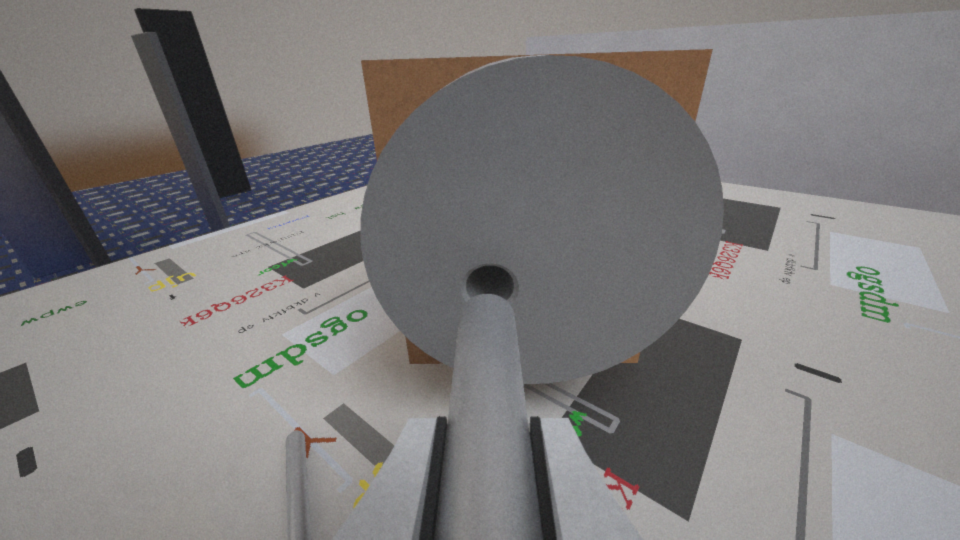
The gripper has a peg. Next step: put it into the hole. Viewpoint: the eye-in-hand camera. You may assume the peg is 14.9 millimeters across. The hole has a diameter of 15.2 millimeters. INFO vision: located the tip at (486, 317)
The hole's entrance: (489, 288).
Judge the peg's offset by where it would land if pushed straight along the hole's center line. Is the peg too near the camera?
Yes

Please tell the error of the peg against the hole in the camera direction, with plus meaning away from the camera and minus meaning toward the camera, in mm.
-1.7 mm

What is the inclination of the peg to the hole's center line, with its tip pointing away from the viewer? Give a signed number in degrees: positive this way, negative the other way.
+3

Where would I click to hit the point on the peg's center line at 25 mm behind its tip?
(487, 383)

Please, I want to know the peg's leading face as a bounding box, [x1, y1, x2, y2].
[459, 294, 514, 340]

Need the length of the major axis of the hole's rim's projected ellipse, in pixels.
49

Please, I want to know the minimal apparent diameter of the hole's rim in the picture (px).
41

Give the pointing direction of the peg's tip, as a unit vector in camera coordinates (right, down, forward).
[0.01, -0.44, 0.90]

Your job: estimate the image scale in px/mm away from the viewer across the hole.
2.7

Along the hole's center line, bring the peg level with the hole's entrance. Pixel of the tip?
(487, 284)

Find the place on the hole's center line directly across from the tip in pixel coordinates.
(489, 322)

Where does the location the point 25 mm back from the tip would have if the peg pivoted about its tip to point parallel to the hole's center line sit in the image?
(486, 388)
